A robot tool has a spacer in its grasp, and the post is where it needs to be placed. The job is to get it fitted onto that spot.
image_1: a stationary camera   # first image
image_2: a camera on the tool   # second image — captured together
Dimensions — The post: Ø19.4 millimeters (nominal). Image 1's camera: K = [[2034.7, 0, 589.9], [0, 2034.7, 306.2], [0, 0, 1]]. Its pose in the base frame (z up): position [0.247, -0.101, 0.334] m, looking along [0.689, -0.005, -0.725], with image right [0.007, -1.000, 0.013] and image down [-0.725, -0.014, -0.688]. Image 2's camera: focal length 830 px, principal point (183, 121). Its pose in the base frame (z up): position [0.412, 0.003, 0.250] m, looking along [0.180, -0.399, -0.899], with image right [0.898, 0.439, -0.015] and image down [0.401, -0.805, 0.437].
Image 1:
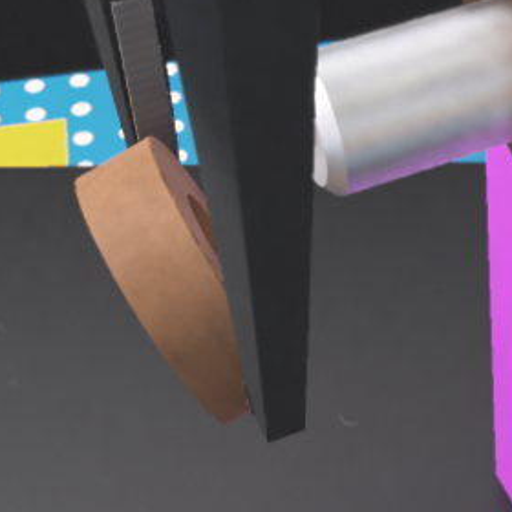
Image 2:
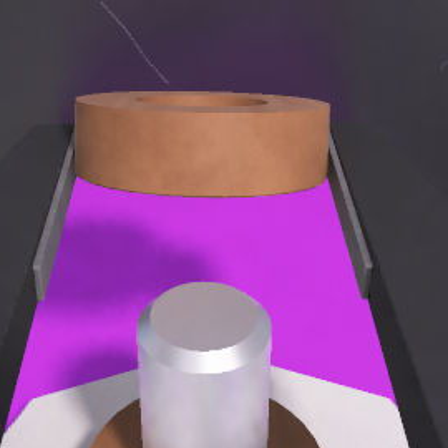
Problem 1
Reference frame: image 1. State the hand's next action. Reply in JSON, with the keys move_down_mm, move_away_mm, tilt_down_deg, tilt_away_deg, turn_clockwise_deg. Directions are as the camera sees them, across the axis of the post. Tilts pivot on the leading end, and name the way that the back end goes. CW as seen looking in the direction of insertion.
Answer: {"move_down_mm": -13.1, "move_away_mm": -12.2, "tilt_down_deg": -13, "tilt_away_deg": -15, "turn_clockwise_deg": 0}
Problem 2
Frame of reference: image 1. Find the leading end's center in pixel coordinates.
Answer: (227, 259)
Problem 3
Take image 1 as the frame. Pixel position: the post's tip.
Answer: (305, 130)
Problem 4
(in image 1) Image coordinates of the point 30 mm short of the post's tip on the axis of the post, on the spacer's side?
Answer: (81, 199)
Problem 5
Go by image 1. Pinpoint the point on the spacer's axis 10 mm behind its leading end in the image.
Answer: (163, 296)
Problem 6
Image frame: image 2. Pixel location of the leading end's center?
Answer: (200, 173)
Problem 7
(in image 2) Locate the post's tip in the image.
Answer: (203, 314)
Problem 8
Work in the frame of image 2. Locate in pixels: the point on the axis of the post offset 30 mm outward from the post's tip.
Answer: (202, 125)
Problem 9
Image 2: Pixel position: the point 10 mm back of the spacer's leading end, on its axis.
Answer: (201, 109)
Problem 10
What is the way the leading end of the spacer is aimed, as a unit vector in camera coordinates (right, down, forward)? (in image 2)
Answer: [-0.02, 0.99, 0.11]
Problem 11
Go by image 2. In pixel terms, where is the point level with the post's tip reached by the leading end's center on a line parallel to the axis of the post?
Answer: (201, 243)
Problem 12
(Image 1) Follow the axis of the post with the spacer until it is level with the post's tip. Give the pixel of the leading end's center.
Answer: (317, 229)
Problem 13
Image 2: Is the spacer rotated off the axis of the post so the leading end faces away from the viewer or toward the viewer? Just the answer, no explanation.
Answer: toward
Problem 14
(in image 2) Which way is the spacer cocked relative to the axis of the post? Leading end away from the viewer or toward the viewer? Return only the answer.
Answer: toward
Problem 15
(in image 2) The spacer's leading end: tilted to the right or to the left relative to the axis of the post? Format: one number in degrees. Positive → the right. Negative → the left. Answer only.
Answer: -1.8
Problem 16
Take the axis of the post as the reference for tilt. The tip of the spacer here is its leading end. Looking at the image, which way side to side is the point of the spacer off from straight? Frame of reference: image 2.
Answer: Left
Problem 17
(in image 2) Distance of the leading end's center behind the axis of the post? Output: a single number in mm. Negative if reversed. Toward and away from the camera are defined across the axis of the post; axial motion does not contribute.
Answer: 17.9
